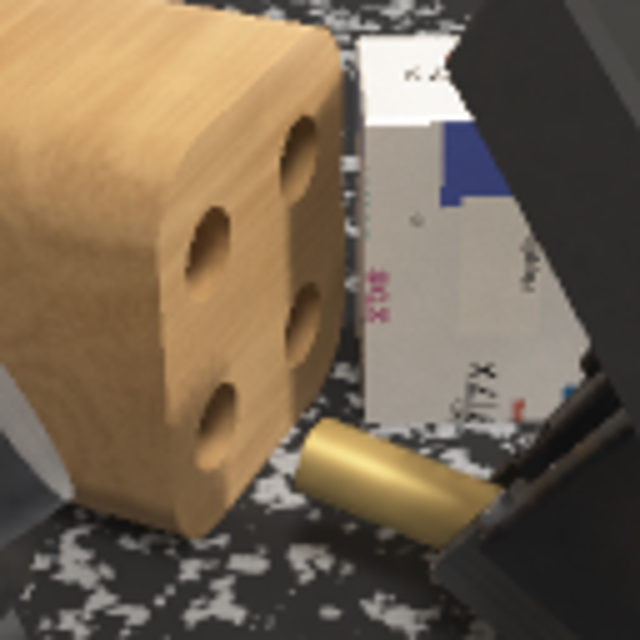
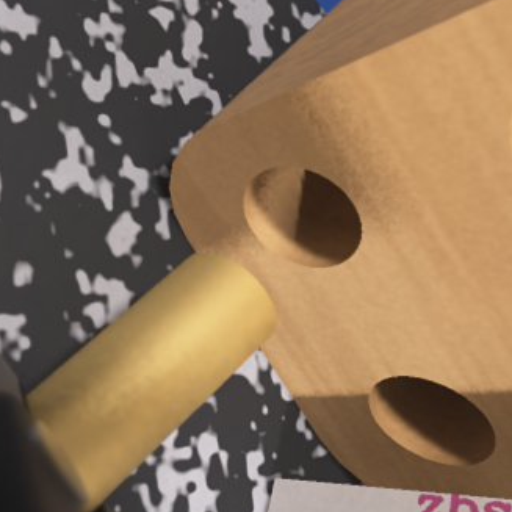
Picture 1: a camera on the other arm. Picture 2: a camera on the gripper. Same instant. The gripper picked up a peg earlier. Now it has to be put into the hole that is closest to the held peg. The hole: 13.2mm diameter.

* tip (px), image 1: [313, 454]
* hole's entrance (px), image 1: [217, 427]
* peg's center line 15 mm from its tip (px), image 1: [410, 494]
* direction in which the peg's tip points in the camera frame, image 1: [-0.85, -0.35, 0.39]
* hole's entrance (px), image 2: [299, 218]
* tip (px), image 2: [227, 297]
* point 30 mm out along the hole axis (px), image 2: [143, 397]
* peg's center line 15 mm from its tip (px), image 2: [126, 389]
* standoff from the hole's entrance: 15.1 mm
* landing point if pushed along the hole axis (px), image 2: [298, 216]
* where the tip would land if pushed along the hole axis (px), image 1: [216, 428]

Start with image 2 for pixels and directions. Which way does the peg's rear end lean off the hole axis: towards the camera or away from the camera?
away

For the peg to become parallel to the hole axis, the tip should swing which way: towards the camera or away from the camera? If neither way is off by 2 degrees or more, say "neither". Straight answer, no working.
away

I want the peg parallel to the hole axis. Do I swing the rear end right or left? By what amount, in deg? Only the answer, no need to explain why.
5.2 degrees right

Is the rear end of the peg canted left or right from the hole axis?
left
